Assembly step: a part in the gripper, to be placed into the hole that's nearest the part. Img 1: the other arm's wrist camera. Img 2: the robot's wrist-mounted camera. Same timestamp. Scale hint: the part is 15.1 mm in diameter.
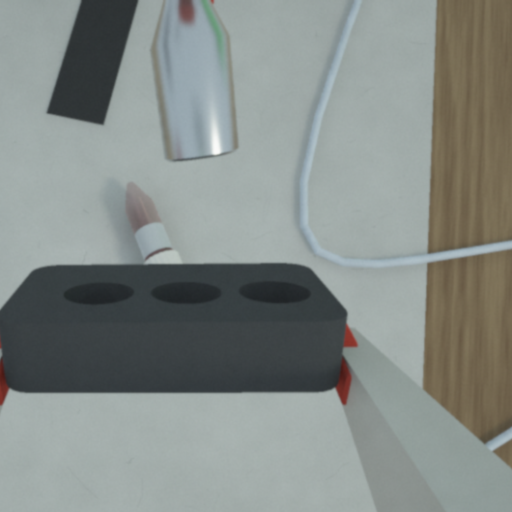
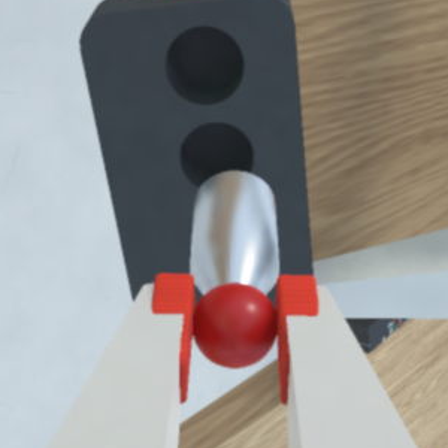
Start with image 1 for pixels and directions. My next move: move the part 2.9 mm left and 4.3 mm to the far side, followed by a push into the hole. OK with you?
Not yet. Swing the part's tail end 7.4 deg right, pivoting on its leading end. Then make that move, and push it straight in.
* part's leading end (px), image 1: (201, 155)
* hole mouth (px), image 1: (186, 292)
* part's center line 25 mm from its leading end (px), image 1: (186, 13)
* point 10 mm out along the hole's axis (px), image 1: (186, 249)
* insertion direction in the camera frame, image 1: [0.02, 0.91, 0.40]
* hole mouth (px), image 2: (216, 158)
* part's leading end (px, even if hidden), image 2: (234, 204)
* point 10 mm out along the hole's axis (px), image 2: (215, 176)
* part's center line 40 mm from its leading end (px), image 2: (234, 349)
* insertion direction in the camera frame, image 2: [0.02, -0.54, 0.84]
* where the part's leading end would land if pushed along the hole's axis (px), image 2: (235, 144)
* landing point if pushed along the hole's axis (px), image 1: (199, 298)
